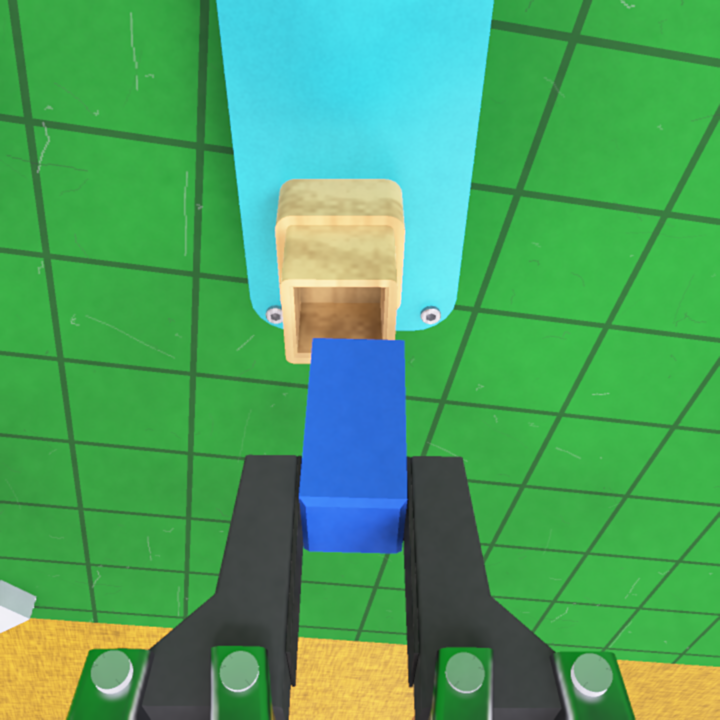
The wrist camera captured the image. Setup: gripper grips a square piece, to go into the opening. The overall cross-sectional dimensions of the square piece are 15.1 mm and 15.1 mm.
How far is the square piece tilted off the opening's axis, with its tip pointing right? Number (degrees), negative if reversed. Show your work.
Tip at (358, 364)
30 mm back along its center line: (353, 518)
If it were straight, that would be at (359, 510)
The difference has a component of 6.2 px left
At about 6.82 px/mm, that's 6.2 / 6.82 = 0.9 mm
Its rear end leans asin(0.9 / 30) = 2° that way, so its tip points right
=> +2
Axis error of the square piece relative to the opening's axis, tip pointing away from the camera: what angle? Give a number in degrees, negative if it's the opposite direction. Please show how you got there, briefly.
If it were straight, the square piece would be seen about 45° from end-on
It's seen about 49° from end-on
Its rear end leans 49 - 45 = 4° farther from the camera, so its tip points closer to the camera
=> -4
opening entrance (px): (339, 323)
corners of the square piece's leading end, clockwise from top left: (319, 338), (398, 339), (394, 389), (321, 388)
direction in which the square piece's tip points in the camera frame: [0.02, -0.75, 0.66]
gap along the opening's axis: 10.7 mm
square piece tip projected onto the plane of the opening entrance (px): (357, 323)
